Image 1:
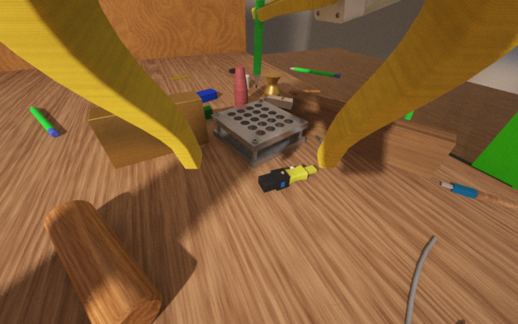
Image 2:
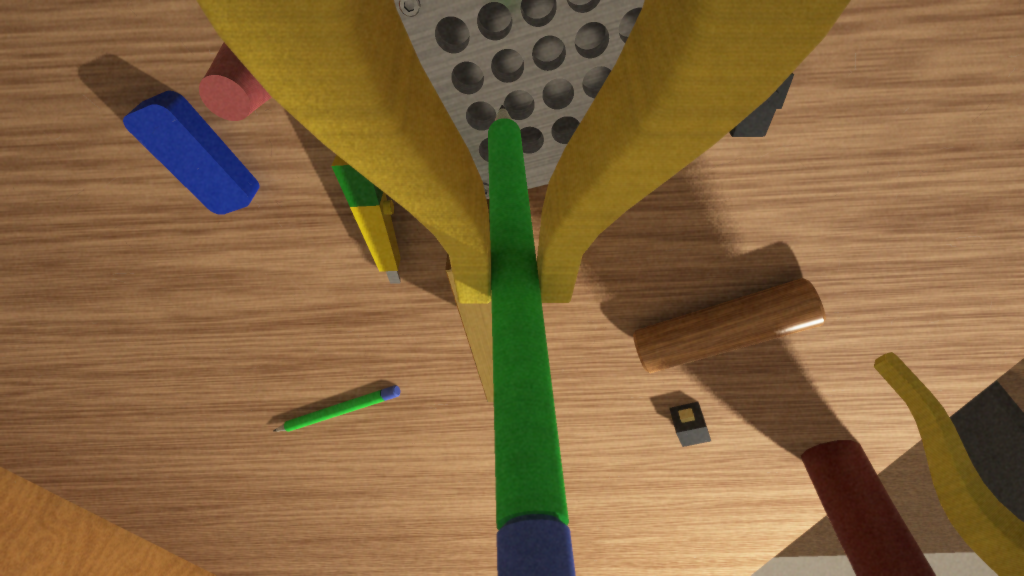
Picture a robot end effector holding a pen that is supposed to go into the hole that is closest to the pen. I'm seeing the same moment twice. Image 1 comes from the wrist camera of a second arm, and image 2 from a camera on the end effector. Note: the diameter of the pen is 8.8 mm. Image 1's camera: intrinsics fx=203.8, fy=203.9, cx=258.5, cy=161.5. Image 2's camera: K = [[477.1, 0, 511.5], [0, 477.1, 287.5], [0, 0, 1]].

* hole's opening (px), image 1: [256, 111]
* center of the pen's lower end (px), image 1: [256, 88]
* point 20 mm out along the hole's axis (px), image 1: [256, 96]
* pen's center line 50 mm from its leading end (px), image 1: [258, 40]
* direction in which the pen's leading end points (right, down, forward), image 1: [-0.05, 0.76, 0.64]
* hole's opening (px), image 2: [507, 66]
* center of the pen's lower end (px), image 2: [502, 106]
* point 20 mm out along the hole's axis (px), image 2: [507, 92]
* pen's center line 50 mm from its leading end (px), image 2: [509, 205]
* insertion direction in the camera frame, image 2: [-0.01, -0.73, 0.69]
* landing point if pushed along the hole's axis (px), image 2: [502, 65]
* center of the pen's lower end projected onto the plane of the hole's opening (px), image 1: [256, 111]

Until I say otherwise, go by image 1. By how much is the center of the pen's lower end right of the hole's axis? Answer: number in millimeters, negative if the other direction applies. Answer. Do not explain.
-1

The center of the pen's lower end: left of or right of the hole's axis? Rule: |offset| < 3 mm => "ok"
ok

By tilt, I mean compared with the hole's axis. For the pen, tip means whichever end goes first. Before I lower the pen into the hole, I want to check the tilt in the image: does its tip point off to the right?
No

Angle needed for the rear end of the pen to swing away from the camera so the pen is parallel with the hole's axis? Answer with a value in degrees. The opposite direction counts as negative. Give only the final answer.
+1

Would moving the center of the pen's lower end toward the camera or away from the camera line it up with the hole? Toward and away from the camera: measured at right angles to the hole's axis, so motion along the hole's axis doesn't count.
toward

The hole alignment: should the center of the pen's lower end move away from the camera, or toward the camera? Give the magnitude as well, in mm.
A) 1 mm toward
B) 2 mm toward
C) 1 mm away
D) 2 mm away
B

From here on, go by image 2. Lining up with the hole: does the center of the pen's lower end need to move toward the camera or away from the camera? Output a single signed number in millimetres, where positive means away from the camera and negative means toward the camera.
0
